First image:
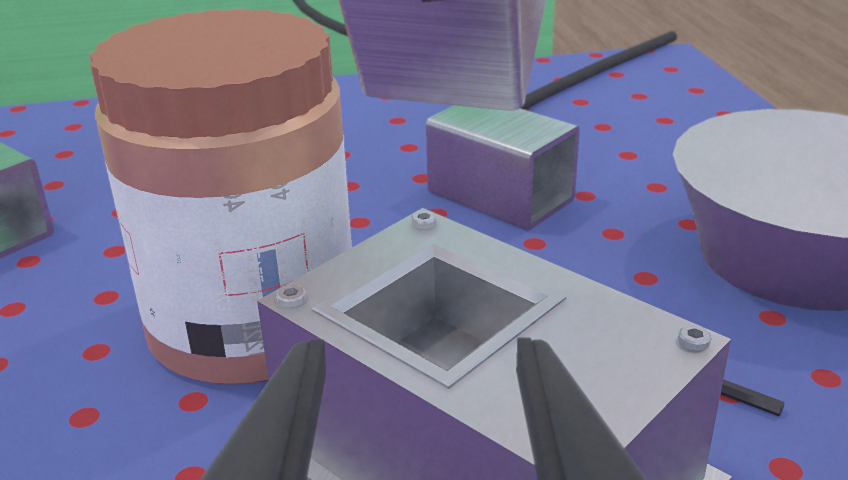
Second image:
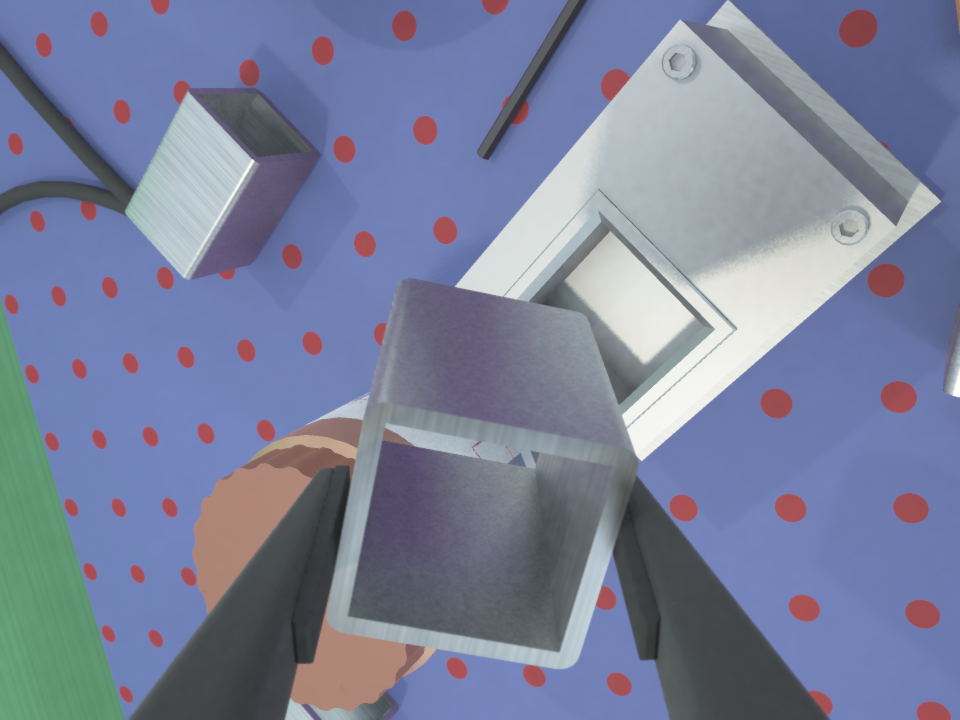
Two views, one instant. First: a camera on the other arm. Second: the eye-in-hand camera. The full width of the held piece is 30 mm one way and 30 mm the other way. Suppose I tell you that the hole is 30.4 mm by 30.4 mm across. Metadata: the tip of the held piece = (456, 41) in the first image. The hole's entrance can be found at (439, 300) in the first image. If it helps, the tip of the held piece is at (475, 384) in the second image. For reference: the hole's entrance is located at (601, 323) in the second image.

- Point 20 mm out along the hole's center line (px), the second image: (566, 346)

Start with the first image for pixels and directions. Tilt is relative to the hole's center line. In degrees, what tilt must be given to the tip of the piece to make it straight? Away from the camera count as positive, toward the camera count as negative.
-27.4°

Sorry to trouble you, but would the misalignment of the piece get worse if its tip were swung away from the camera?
Yes
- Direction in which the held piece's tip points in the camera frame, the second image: [-0.01, -0.37, 0.93]
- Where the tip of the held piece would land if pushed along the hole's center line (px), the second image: (603, 305)

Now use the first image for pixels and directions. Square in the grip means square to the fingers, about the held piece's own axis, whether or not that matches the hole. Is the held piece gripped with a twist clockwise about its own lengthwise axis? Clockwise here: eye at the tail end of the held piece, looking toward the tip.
Yes

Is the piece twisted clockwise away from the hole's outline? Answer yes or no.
No
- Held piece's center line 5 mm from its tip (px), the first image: (453, 22)

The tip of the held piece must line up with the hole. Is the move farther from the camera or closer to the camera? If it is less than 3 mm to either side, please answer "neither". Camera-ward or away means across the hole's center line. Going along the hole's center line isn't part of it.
neither
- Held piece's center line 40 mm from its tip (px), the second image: (477, 520)
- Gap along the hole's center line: 0.0595 m
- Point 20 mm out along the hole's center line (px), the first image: (438, 223)
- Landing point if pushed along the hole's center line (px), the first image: (457, 302)

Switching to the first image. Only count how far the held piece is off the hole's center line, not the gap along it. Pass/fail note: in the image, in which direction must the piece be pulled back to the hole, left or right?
Left

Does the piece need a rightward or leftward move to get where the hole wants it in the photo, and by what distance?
Leftward, 4.0 mm
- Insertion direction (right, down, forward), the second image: [0.45, -0.26, 0.85]

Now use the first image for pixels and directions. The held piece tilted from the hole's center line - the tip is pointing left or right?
Right

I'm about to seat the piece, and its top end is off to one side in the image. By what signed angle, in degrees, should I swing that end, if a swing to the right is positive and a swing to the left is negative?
5.1°
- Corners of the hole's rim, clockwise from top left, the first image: (342, 305), (433, 249), (535, 296), (446, 362)

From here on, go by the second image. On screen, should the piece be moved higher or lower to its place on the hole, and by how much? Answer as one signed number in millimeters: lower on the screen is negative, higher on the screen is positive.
-4.0 mm

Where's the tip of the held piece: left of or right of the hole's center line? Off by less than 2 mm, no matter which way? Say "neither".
neither
